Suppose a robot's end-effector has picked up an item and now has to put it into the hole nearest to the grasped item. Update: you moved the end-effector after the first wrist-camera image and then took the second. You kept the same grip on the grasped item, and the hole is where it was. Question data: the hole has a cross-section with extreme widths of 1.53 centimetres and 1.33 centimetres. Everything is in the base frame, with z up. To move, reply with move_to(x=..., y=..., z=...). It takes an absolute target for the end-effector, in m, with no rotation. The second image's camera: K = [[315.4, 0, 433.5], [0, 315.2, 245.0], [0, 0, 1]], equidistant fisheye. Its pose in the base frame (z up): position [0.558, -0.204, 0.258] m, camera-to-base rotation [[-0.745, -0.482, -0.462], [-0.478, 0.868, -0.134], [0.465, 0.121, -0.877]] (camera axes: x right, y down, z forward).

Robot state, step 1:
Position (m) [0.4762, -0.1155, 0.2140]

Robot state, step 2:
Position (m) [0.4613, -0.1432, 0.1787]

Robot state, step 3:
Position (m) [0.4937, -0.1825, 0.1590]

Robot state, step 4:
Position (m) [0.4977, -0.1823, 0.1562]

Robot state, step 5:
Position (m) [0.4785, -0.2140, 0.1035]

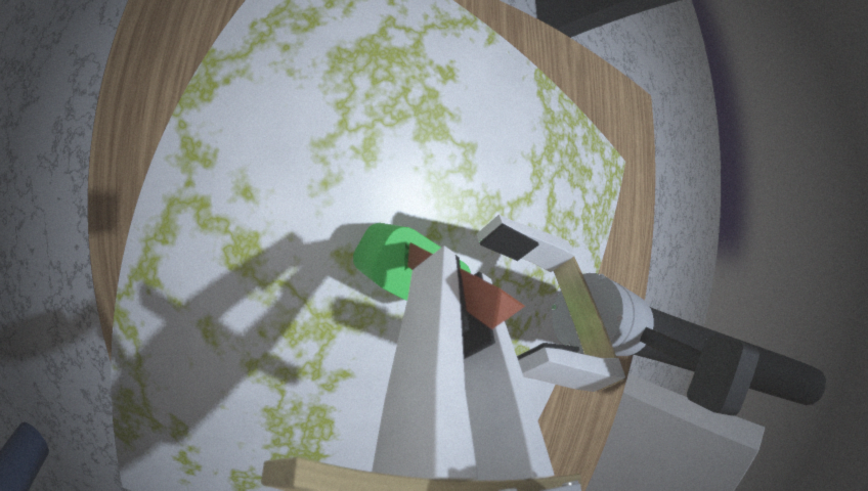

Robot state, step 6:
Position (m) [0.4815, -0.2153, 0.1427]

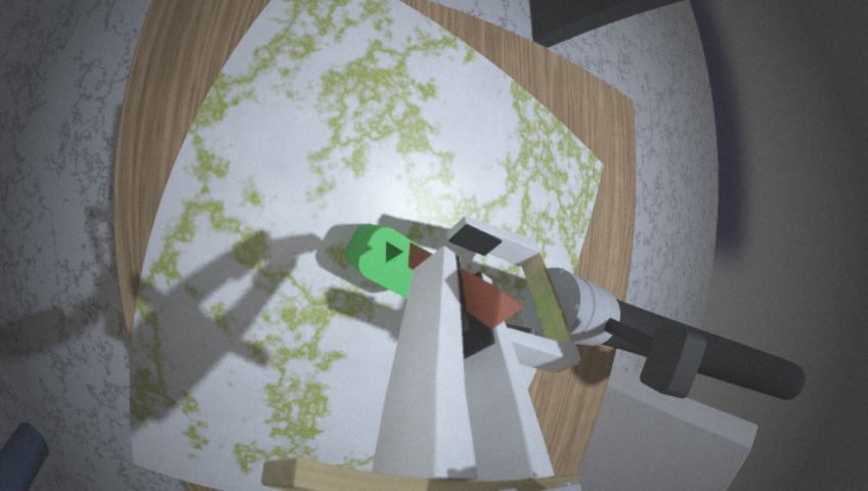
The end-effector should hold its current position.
move_to(x=0.4815, y=-0.2153, z=0.1427)
